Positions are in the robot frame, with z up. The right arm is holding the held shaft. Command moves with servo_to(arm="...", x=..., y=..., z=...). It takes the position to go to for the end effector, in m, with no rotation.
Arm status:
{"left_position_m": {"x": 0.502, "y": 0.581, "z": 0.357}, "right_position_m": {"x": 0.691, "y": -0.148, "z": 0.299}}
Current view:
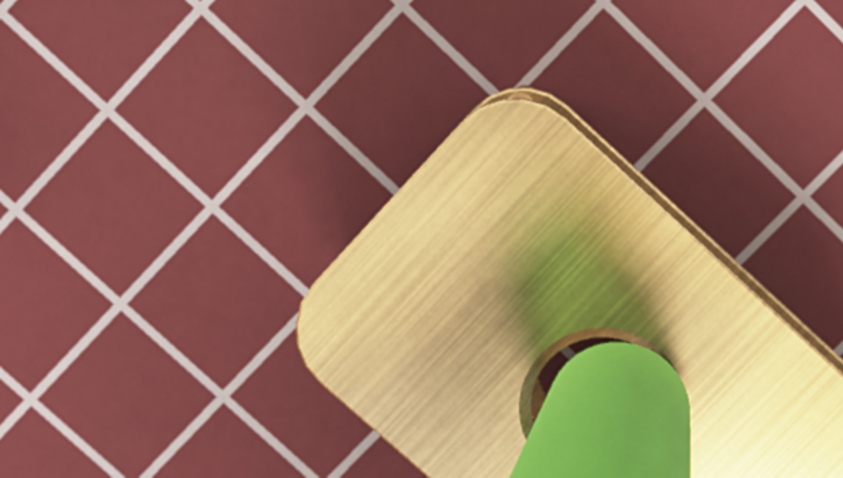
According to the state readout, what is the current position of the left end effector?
{"x": 0.502, "y": 0.581, "z": 0.357}
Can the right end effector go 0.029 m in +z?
servo_to(arm="right", x=0.691, y=-0.148, z=0.328)
